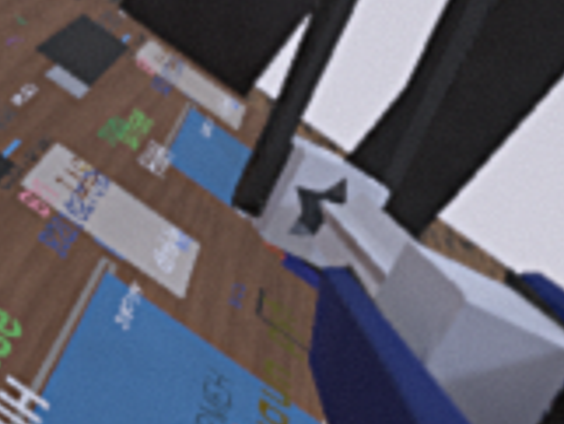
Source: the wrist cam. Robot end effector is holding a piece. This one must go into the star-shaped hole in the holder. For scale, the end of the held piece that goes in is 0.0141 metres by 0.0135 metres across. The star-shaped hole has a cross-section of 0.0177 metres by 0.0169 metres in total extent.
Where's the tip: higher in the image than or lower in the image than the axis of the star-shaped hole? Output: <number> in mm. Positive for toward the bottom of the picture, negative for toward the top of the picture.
1

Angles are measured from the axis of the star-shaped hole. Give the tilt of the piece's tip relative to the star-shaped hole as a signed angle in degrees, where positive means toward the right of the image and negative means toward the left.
+3°

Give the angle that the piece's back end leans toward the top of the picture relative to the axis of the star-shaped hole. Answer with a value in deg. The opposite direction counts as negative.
0

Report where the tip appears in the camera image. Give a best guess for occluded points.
[344, 223]

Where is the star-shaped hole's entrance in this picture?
[325, 215]

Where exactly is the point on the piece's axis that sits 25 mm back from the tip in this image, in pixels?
[375, 257]

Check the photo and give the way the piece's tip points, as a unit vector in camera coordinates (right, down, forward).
[0.04, -0.27, 0.96]

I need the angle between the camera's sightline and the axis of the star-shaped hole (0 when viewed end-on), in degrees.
20

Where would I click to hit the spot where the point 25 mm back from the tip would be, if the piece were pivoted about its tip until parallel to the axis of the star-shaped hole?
[381, 257]
